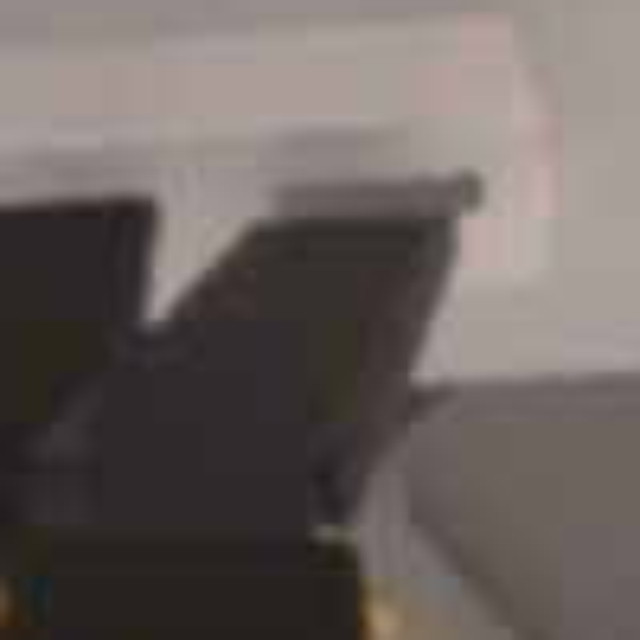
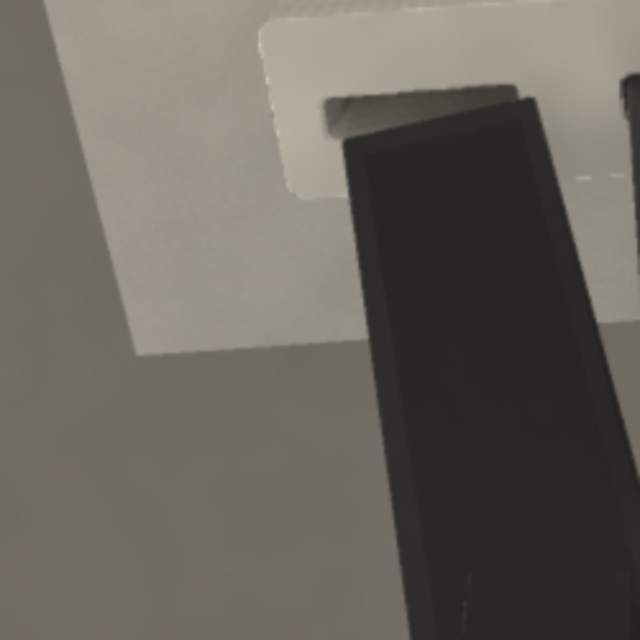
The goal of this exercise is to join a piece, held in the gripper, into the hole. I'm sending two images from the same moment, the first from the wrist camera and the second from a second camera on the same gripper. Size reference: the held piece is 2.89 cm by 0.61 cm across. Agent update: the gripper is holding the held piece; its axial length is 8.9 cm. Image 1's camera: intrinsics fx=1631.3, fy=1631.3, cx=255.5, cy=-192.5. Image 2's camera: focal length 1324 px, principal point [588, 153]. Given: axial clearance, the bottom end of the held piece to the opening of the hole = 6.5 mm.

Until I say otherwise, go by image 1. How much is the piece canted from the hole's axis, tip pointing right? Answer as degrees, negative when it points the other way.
10

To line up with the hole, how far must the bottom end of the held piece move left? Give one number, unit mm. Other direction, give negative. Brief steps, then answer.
Tip at [354, 237], hole at [377, 202]
Gap along the axis ≈ 6.5 mm
Pushed straight in, it lands at [352, 207]
Its miss has a component of 25.3 px left
Scale that way ≈ 7.13 px/mm
Offset = 25.3 / 7.13 = 3.5 mm
So: -3.5

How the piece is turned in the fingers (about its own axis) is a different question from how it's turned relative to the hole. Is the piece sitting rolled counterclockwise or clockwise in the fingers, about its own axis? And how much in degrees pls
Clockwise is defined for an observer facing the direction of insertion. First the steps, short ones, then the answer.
Across its tip, its midline runs from [259, 240] to [452, 233]
Square in the fingers, that would run from [259, 221] to [452, 252]
So it's rolled about 11° counterclockwise
So: Counterclockwise, 11°

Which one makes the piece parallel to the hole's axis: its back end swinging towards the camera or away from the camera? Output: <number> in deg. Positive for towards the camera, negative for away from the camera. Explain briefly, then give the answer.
Tip at [354, 237]
30 mm back along its center line: [313, 298]
If it were straight, that would be at [368, 399]
The difference has a component of 84.4 px towards the camera
At about 6.49 px/mm, that's 84.4 / 6.49 = 13.0 mm
Its back end leans asin(13.0 / 30) = 26° that way, so its tip points away from the camera
So: -26

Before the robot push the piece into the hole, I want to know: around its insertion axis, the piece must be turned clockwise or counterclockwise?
Clockwise

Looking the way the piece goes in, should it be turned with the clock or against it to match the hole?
With it
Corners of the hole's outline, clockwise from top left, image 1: [269, 189], [482, 175], [483, 215], [273, 229]
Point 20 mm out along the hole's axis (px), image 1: [387, 300]
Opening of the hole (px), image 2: [422, 113]
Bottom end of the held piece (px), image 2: [440, 125]
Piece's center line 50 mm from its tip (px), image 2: [501, 420]
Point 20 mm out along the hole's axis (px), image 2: [405, 169]
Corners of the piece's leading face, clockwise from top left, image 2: [347, 136], [528, 96], [531, 114], [353, 154]
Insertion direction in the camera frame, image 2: [0.00, -0.41, 0.91]
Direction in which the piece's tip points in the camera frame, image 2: [-0.22, -0.74, 0.64]
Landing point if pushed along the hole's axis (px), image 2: [445, 108]

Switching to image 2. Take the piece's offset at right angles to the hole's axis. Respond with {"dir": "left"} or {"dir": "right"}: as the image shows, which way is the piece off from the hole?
{"dir": "right"}

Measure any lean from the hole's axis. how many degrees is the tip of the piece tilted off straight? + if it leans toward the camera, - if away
+20°
